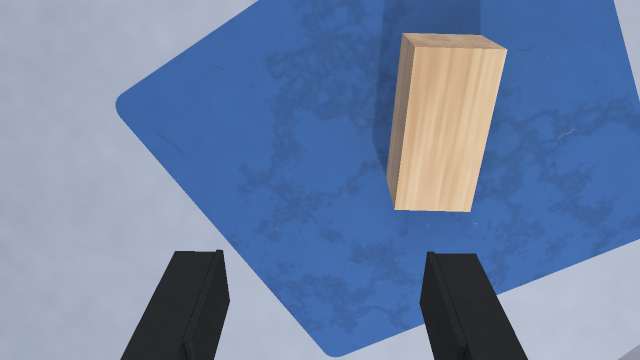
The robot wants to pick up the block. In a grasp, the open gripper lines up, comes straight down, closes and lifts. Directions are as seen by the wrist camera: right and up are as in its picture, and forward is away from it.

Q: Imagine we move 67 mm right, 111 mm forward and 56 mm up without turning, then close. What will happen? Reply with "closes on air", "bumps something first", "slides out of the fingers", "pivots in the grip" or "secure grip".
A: secure grip
